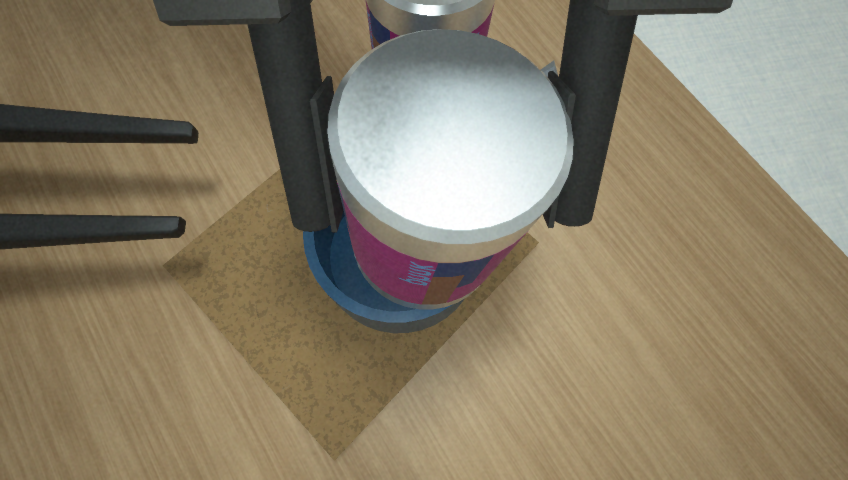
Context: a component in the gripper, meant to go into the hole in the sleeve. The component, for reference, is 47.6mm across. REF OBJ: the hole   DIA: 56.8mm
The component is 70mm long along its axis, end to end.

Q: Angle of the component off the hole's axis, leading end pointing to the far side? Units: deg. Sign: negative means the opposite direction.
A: -1
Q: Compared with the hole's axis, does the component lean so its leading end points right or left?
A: Left
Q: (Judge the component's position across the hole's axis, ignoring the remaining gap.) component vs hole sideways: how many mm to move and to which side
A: 9.1 mm, left
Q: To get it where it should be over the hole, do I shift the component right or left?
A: left
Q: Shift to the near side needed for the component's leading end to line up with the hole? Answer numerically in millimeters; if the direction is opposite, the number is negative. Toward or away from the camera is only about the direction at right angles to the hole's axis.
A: -4.8
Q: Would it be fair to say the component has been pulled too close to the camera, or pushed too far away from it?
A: pulled
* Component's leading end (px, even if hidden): (424, 239)
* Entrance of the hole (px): (397, 228)
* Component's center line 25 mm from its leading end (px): (431, 211)
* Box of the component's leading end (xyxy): [359, 181, 488, 303]
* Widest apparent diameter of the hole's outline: 166 px
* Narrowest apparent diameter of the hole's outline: 156 px
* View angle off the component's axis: 19°
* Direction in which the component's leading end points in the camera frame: [-0.08, 0.33, 0.94]
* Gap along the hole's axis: 1.5 mm
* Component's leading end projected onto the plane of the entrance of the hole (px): (424, 241)
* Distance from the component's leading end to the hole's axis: 10.3 mm
